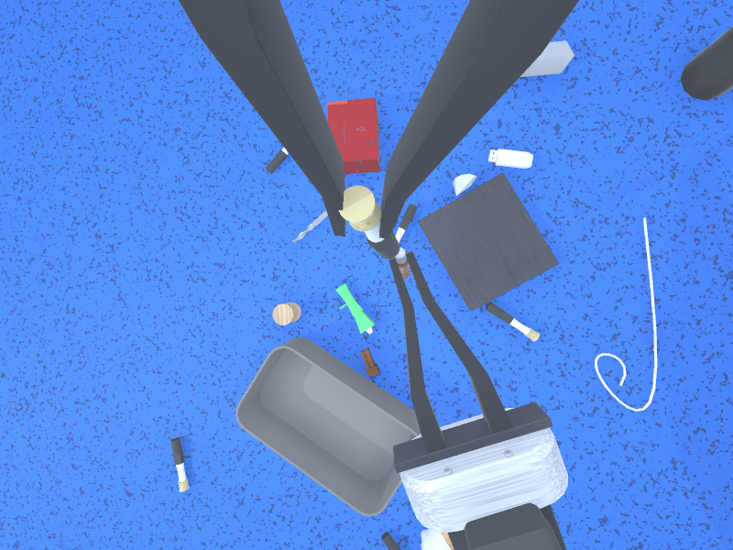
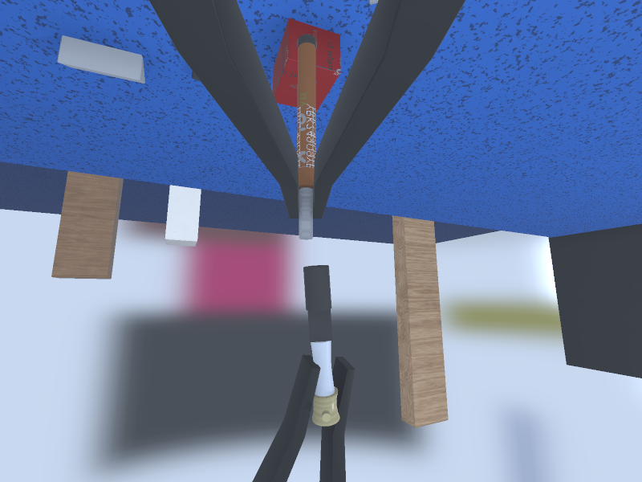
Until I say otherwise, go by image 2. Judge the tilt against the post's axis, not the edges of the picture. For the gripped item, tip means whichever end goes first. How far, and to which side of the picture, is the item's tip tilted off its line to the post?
4° to the left

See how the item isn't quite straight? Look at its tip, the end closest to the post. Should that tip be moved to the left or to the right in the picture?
Right

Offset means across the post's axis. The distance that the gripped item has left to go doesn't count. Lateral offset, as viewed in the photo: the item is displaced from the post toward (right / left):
Right

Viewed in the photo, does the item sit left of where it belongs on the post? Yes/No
No

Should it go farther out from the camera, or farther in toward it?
Farther in toward the camera, 2 mm.

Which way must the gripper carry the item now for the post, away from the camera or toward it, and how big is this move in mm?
Toward the camera, 2 mm.

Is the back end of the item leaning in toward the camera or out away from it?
away

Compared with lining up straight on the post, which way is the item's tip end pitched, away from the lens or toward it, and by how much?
Toward the lens, 3°
